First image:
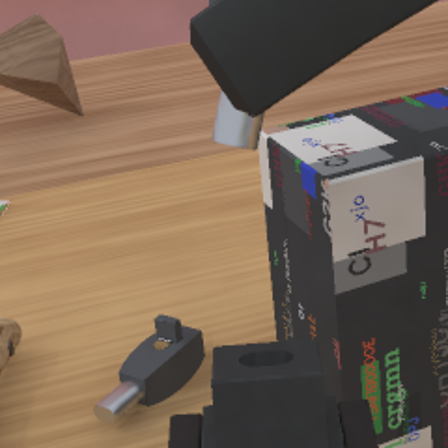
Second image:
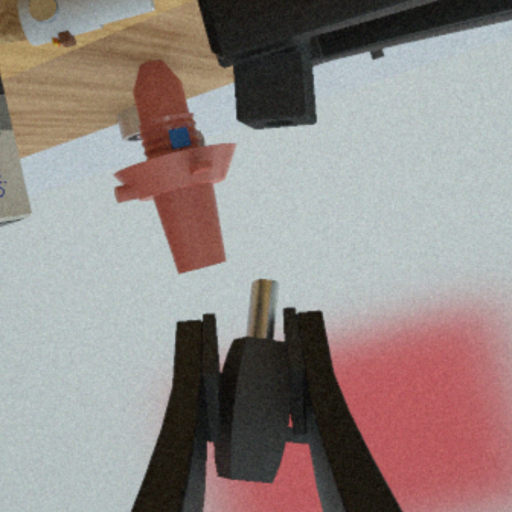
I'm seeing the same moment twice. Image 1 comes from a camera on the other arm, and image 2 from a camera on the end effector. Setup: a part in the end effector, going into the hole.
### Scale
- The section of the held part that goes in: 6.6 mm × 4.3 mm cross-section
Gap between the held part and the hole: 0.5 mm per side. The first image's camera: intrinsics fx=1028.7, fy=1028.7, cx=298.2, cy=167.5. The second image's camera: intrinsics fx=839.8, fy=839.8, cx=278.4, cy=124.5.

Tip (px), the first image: (234,145)
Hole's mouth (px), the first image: (266,358)
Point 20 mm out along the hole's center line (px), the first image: (256,215)
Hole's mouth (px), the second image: (278,123)
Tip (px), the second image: (265,282)
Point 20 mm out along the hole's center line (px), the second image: (286,233)
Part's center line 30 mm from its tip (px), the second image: (247,458)
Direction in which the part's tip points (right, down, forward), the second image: [0.10, -0.93, 0.36]
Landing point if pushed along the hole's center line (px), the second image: (255,126)
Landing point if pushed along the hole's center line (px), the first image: (248,346)

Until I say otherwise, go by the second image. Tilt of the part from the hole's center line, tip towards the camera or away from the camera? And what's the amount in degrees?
Away, 14 deg

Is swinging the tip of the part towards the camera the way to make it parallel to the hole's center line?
Yes

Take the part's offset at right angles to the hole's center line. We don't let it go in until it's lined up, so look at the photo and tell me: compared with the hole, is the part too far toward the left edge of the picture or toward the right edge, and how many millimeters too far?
Toward the left edge, 4.4 mm

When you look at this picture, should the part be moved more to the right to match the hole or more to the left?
right

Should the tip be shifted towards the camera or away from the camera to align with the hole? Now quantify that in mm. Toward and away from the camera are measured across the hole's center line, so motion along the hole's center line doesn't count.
Towards, 3.1 mm

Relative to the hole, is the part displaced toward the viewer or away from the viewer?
Away from the viewer

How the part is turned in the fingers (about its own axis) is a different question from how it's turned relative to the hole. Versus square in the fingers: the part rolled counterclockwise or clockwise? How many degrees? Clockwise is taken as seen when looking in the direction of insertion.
Clockwise, 20 deg

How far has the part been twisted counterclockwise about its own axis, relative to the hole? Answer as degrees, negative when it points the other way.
-32

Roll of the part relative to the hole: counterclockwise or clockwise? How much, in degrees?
Clockwise, 32 deg

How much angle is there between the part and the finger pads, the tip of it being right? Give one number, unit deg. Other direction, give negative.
10

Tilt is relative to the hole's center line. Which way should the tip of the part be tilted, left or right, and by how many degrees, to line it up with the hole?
Left, 10 degrees

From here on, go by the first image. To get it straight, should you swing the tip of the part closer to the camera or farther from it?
farther

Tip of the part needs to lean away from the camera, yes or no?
Yes
